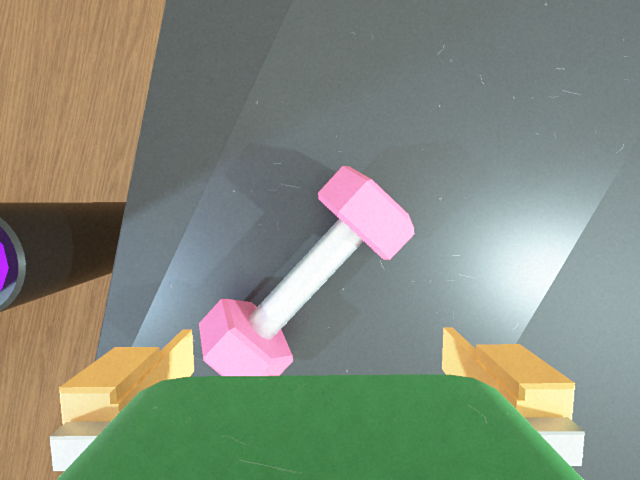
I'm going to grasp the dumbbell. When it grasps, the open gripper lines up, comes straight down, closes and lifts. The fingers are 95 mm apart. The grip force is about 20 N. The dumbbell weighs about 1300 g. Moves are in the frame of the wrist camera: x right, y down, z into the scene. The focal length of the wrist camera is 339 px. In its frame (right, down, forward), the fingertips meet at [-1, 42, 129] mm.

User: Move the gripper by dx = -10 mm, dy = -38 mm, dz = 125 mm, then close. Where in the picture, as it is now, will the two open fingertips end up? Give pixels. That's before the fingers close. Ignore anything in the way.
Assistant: [242, 245] and [368, 244]

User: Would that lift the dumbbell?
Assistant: No.
